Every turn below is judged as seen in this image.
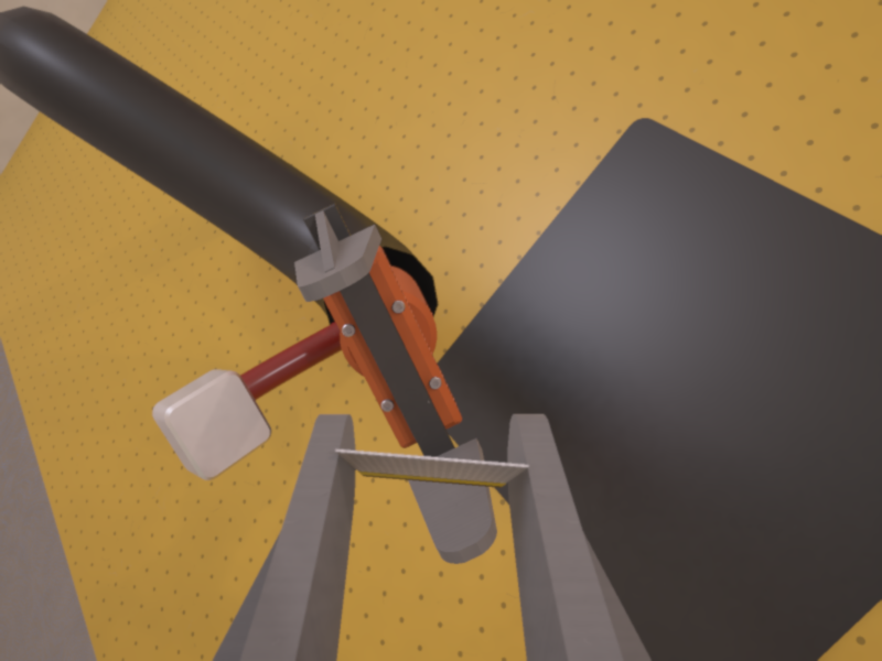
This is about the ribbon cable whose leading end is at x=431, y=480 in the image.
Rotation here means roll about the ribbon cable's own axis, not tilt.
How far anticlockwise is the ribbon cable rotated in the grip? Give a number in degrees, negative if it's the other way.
-5
